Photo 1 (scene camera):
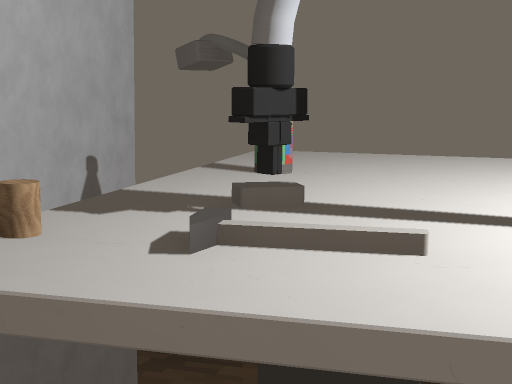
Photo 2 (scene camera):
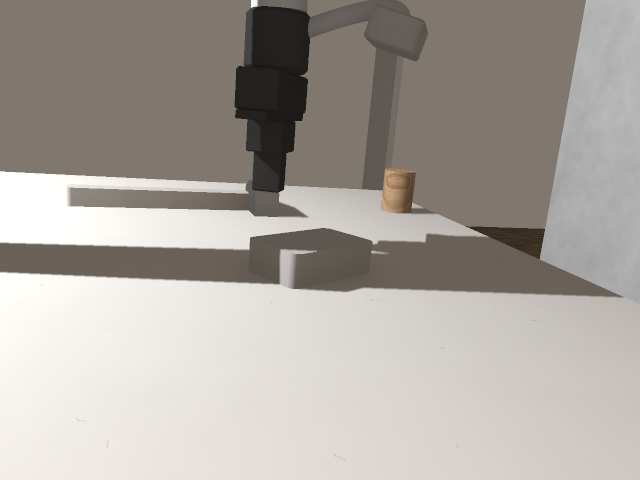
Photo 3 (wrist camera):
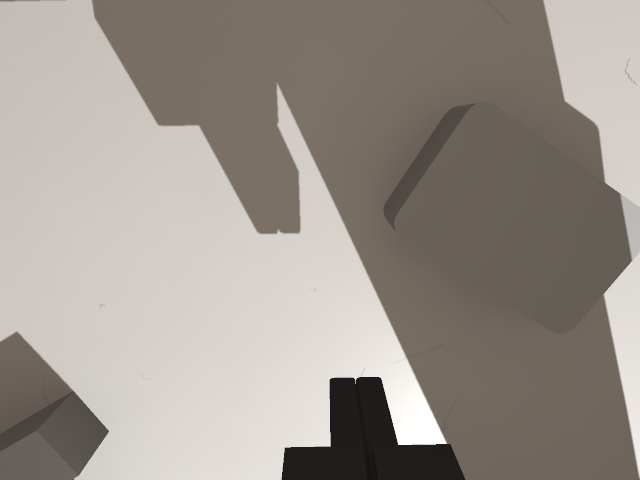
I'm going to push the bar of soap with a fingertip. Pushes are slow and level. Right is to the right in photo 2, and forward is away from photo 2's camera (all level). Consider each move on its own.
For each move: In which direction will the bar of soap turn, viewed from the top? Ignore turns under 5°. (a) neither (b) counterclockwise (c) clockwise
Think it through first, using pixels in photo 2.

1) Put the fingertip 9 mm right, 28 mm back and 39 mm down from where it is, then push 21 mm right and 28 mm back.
Center of mass: [311, 255]
Path: [273, 247] to [299, 259]
The line of the push goes through the center of mass.
That leaves almost no lever to turn it.
Answer: a

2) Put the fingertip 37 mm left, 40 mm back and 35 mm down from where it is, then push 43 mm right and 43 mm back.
Center of mass: [311, 255]
Path: [209, 241] to [262, 261]
Looking along the push, its line passes 35 mm right of the center of mass.
Pushing on the right turns it counterclockwise.
Answer: b

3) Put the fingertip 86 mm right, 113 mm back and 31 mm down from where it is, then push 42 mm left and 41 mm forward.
Center of mass: [311, 255]
Path: [388, 278] to [320, 255]
The line of the push goes through the center of mass.
That leaves almost no lever to turn it.
Answer: a

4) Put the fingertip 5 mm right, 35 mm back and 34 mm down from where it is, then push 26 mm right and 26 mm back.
Center of mass: [311, 255]
Path: [268, 243] to [301, 254]
The line of the push goes through the center of mass.
That leaves almost no lever to turn it.
Answer: a

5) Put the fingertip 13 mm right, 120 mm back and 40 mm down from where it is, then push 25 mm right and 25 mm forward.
Center of mass: [311, 255]
Path: [268, 285] to [309, 277]
Looking along the push, its line passes 20 mm right of the center of mass.
Pushing on the right turns it counterclockwise.
Answer: b

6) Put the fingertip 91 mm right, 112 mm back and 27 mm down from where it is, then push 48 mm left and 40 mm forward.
Center of mass: [311, 255]
Path: [398, 273] to [320, 250]
Looking along the push, its line passes 1 mm left of the center of mass.
That leaves almost no lever to turn it.
Answer: a
